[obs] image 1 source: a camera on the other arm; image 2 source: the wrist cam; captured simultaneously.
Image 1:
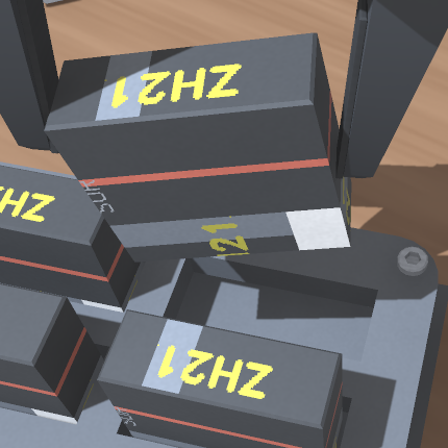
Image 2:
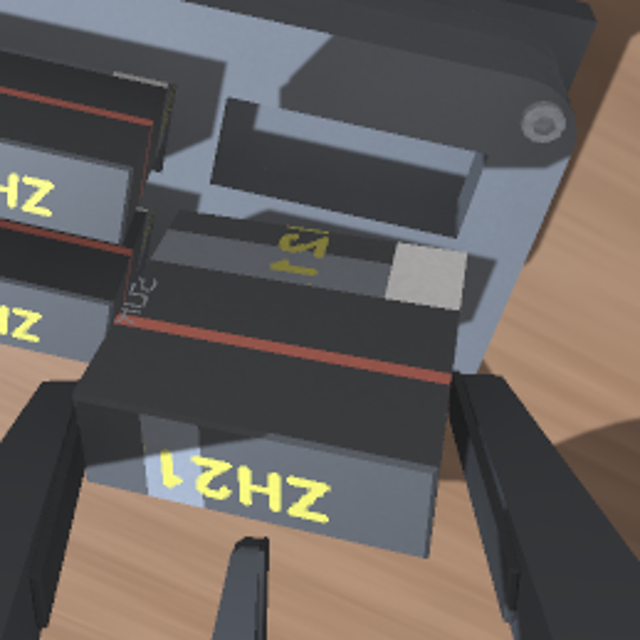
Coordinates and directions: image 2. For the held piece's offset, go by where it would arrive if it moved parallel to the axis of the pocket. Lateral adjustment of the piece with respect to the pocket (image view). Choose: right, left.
Right
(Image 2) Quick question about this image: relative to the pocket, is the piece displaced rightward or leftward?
It's displaced leftward.
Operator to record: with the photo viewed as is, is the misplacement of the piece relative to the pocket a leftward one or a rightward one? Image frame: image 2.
Leftward
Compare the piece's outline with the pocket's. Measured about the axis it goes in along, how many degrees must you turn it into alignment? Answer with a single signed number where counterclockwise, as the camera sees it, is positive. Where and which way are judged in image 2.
-12 degrees
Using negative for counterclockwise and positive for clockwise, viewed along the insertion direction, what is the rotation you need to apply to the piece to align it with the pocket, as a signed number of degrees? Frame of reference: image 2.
+12°
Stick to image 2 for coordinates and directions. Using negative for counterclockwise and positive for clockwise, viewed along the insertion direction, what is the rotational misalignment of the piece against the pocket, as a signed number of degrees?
-12°
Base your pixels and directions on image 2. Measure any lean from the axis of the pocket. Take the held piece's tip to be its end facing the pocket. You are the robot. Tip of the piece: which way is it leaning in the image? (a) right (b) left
a
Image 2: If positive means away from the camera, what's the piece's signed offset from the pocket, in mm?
-1.0 mm
